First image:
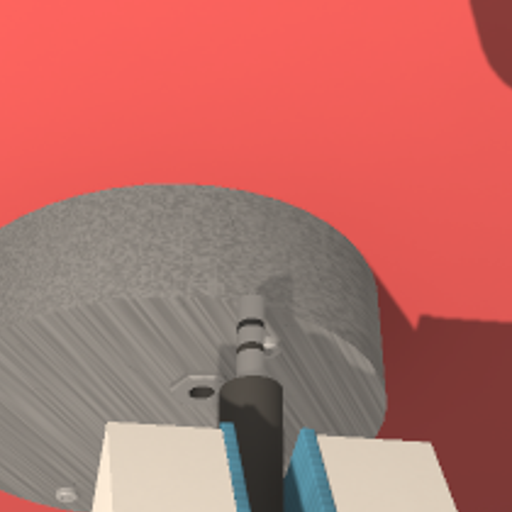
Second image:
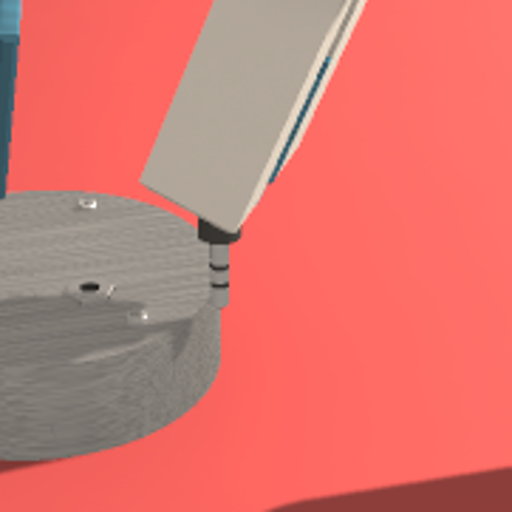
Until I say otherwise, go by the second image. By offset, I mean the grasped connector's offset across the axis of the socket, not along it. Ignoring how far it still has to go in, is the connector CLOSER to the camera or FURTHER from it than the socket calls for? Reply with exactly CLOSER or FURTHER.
CLOSER
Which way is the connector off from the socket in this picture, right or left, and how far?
Right, 24.4 mm
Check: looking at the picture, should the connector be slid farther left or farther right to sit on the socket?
Farther left
